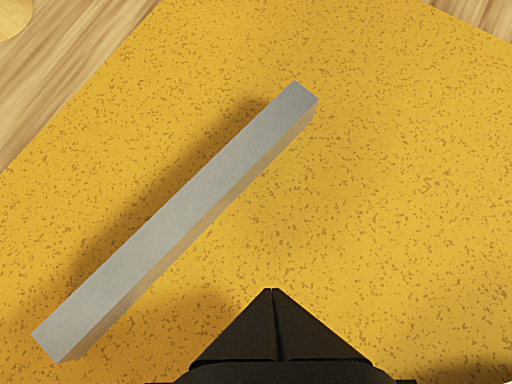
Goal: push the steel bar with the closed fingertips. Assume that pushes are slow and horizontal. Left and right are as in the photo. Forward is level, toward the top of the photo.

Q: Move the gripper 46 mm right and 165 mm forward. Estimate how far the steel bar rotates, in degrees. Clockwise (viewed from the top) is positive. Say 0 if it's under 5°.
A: 0

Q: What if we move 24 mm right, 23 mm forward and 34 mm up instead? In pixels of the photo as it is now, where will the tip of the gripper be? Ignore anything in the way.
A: (336, 239)
